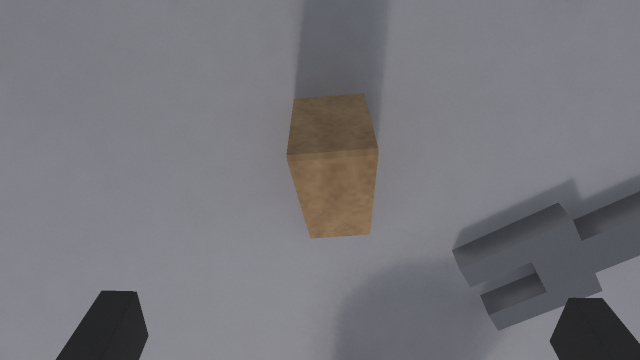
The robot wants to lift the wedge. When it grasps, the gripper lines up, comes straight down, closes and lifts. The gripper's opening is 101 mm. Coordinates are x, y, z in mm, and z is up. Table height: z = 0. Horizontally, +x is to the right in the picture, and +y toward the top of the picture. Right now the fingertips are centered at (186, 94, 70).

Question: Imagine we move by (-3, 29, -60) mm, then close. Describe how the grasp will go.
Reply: It's held firmly, and lifts cleanly.

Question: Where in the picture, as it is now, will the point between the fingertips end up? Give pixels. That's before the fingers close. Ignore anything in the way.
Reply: (335, 111)

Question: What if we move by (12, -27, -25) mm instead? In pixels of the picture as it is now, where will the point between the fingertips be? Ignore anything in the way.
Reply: (382, 313)

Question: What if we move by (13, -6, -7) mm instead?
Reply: (399, 314)
